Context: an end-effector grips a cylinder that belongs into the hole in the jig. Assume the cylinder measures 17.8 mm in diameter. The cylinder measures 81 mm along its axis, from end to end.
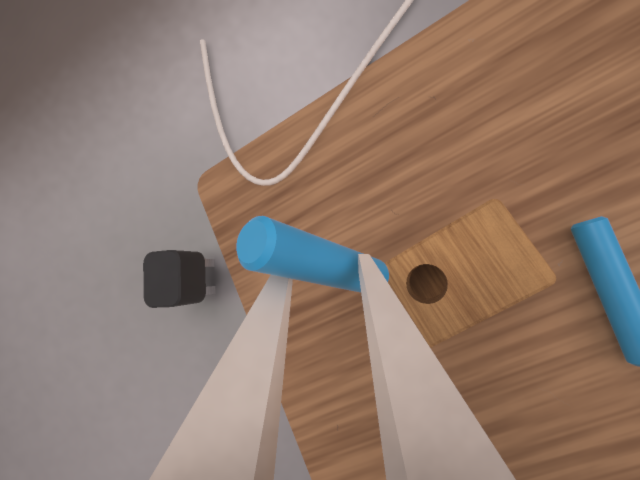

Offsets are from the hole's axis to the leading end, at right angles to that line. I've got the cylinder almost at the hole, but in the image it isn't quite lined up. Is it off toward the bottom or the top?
top
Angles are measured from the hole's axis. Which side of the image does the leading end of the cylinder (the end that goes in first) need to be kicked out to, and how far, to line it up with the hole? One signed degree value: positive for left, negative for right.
19.1°
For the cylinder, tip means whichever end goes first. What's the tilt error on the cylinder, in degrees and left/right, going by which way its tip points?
19.1° right
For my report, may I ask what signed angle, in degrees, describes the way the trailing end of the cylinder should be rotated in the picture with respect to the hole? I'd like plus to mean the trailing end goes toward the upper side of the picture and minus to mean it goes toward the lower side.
-9.0°
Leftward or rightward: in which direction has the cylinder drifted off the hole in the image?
Leftward
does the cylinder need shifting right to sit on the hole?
yes
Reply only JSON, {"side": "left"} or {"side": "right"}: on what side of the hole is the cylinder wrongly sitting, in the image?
{"side": "left"}
